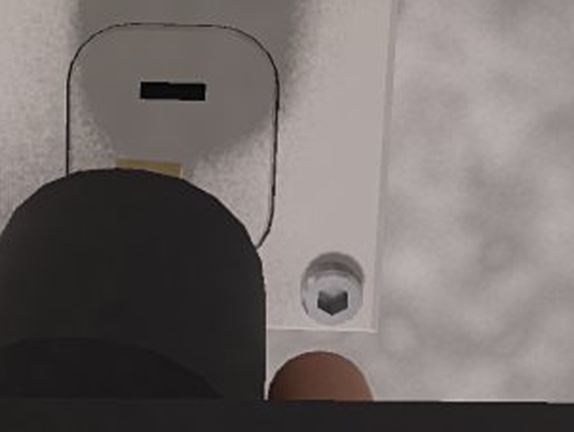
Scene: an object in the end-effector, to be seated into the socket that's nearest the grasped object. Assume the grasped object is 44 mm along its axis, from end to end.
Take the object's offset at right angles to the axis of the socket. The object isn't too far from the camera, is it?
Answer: Yes, it is.

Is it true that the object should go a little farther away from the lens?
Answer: No

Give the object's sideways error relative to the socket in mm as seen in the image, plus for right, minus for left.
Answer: -2 mm

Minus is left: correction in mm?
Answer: 2 mm

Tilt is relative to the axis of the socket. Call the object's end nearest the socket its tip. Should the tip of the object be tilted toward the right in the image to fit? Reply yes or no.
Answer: no
